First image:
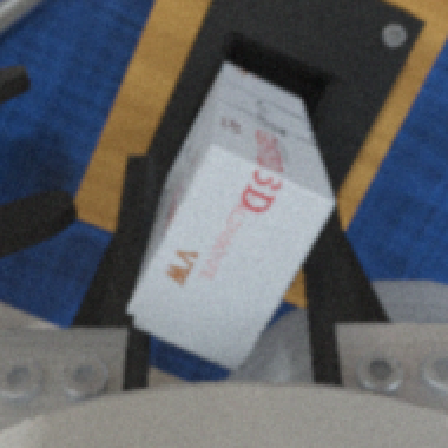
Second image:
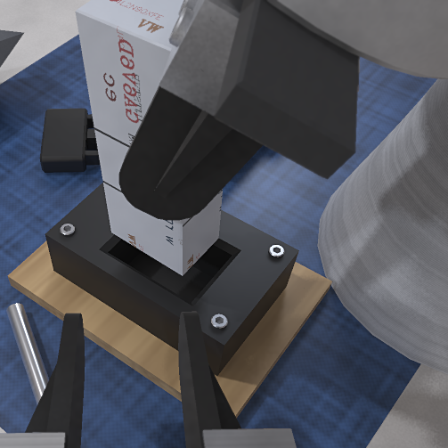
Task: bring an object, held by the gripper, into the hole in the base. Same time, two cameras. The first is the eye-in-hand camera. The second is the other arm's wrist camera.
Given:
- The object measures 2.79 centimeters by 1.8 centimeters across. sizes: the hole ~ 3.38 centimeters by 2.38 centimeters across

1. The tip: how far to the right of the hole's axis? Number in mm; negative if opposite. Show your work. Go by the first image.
Tip at [233, 138], hole at [251, 129]
Gap along the axis ≈ 11.2 mm
Pushed straight in, it lands at [233, 124]
Its miss has a component of 17.7 px to the left
Scale that way ≈ 4.37 px/mm
Offset = 17.7 / 4.37 = 4.1 mm
Answer: -4.1
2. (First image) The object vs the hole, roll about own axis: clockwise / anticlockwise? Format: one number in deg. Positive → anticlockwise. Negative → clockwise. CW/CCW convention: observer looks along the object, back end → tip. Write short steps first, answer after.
Across its tip, its midline runs from [196, 119] to [271, 156]
Matched to the hole, that would run from [195, 121] to [271, 154]
So it's rolled about 2° clockwise
Answer: -2
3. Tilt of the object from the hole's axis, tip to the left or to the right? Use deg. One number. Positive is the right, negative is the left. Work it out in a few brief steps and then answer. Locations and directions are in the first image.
Tip at [233, 138]
50 mm back along its center line: [229, 215]
If it were straight, that would be at [234, 229]
The difference has a component of 4.9 px to the left
At about 6.39 px/mm, that's 4.9 / 6.39 = 0.8 mm
Its back end leans asin(0.8 / 50) = 1° that way, so its tip points to the right
Answer: 1
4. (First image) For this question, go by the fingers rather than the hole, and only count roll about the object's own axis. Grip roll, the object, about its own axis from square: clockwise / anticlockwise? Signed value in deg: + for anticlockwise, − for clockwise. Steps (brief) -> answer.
Across its tip, its midline runs from [196, 119] to [271, 156]
Square in the fingers, that would run from [192, 138] to [275, 137]
So it's rolled about 27° clockwise
Answer: -27
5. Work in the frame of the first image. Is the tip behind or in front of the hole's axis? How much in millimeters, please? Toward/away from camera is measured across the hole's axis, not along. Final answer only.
in front, 1.4 mm
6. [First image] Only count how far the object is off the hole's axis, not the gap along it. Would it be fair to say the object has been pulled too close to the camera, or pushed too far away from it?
pulled
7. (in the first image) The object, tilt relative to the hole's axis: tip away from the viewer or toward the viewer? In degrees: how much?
away, 3°
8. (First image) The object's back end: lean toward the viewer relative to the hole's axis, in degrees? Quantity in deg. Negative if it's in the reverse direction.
3
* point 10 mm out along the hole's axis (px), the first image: [252, 141]
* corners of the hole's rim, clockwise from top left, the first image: [234, 41], [330, 83], [268, 211], [175, 173]
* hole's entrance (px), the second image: [169, 249]
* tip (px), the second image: [164, 236]
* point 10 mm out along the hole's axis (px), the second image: [170, 229]
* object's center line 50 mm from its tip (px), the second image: [158, 94]
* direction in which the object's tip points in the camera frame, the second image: [0.07, 0.53, 0.84]
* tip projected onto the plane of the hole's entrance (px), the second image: [163, 258]
